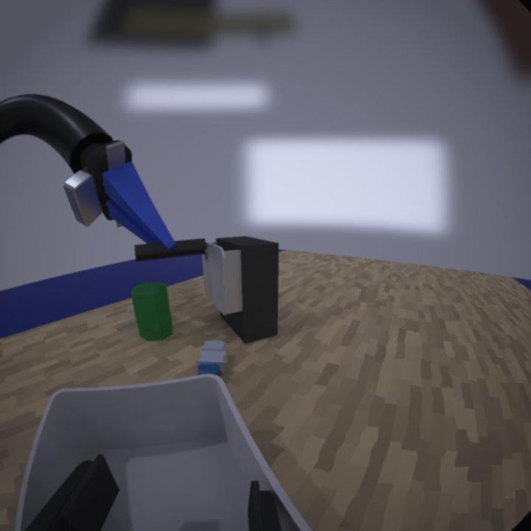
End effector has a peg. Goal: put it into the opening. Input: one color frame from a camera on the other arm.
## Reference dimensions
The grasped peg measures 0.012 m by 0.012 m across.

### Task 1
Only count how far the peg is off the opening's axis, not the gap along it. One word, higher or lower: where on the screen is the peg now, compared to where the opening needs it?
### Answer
higher
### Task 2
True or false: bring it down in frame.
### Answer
True
